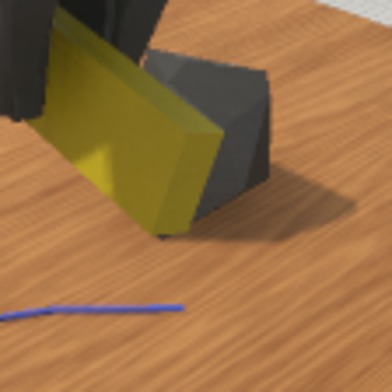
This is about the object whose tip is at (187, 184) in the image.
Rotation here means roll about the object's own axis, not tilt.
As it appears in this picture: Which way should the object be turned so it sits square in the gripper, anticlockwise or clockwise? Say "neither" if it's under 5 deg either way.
Anticlockwise
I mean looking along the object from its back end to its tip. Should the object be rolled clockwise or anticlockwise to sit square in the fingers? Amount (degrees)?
12 deg clockwise
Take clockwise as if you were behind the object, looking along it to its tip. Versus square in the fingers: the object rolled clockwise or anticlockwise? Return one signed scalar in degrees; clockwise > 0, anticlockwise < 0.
-12
